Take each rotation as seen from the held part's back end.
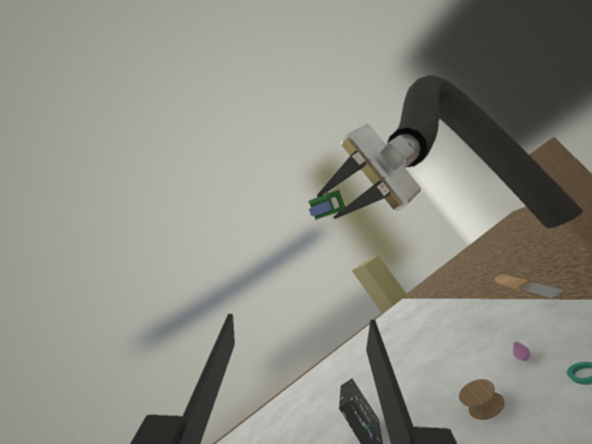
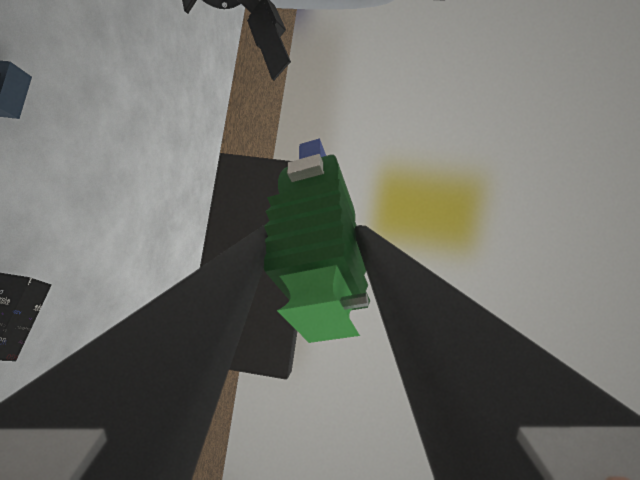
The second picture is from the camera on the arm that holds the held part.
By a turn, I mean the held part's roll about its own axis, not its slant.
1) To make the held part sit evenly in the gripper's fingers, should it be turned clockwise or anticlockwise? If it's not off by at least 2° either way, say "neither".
Clockwise
